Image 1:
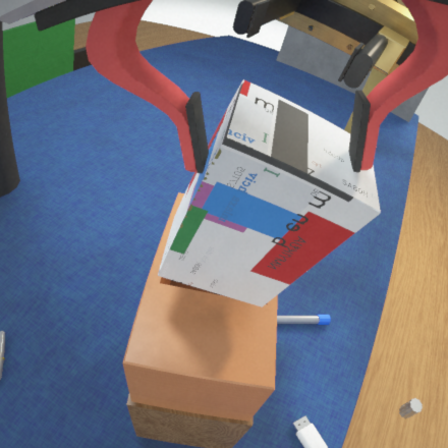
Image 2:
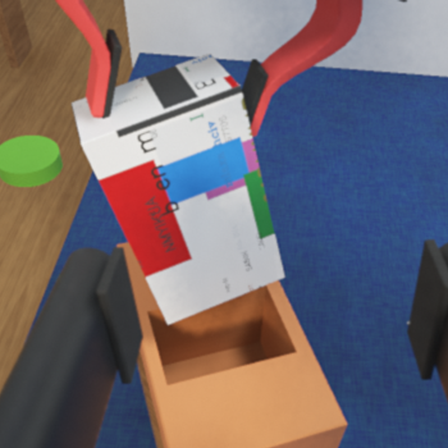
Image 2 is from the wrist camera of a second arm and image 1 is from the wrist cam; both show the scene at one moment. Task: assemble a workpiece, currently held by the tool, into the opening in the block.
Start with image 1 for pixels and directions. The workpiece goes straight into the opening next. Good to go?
Not yet. Tilt the workpiece's tail end 13 degrees to the left and 10 degrees further from the camera, pivoting on its lower end. Move the workpiece 16 mm further from the camera. Then guide it straight in.

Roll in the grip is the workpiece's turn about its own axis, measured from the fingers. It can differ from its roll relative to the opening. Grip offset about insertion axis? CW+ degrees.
+5°

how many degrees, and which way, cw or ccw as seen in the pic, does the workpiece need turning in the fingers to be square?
5° ccw
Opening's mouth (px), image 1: [218, 265]
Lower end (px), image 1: [217, 260]
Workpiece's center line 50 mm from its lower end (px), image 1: [262, 201]
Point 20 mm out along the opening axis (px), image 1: [225, 240]
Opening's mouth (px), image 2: [220, 331]
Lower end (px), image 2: [215, 276]
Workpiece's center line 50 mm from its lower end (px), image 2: [181, 182]
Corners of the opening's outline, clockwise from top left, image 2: [147, 311], [266, 285], [297, 352], [167, 385]
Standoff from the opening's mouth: 20 mm
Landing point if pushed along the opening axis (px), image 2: [215, 305]
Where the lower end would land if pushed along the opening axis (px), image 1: [211, 285]
